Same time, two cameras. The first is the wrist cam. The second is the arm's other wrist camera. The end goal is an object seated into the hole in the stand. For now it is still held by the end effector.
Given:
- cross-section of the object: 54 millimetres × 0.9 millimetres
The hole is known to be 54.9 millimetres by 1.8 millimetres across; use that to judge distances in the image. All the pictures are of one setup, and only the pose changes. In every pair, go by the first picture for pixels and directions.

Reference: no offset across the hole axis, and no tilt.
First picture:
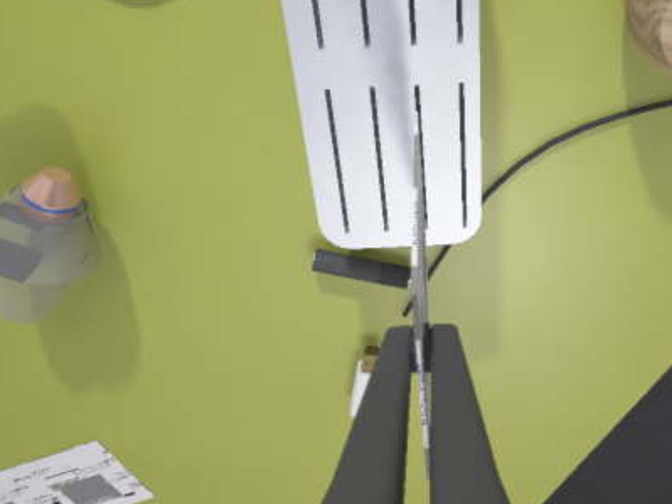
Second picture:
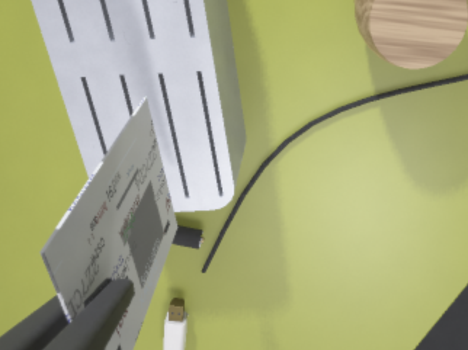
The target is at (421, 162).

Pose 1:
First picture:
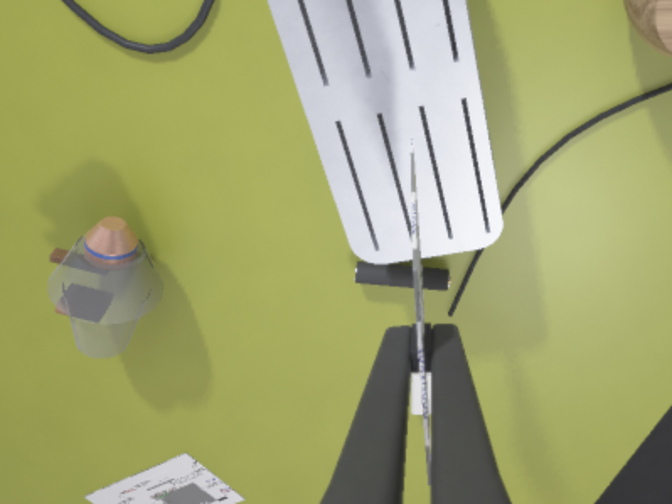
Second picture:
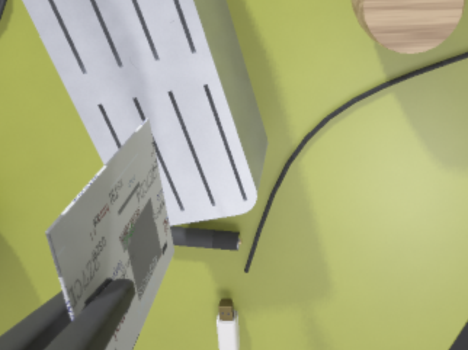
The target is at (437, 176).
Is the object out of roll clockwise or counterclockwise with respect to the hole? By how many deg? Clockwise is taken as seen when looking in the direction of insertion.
Clockwise, 8.6°

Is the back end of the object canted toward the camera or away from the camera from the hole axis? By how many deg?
Toward, 9.9°

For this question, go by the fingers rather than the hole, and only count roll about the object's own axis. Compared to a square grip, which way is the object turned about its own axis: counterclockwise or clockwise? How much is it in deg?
0.0°

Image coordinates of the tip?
(417, 218)

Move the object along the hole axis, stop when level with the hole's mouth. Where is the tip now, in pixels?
(419, 176)

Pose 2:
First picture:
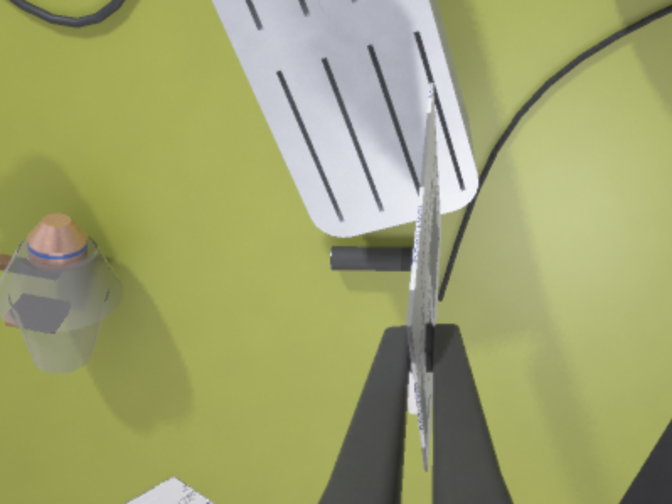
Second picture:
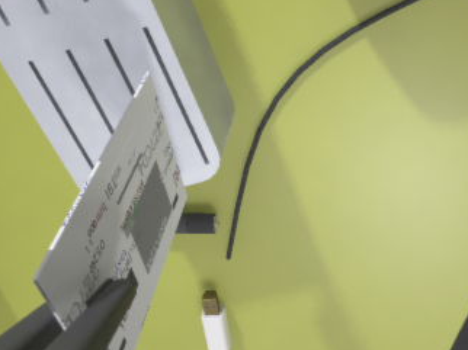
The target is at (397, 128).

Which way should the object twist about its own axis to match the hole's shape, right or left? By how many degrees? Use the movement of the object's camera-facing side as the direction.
Left, 13.1°

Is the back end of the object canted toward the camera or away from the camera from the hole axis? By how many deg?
Away, 10.2°

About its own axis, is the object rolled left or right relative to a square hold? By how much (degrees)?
Left, 0.4°

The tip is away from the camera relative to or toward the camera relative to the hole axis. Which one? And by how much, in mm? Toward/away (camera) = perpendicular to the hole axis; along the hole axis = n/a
Away, 5 mm

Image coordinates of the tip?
(436, 161)

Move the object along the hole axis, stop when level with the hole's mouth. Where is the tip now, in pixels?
(435, 143)
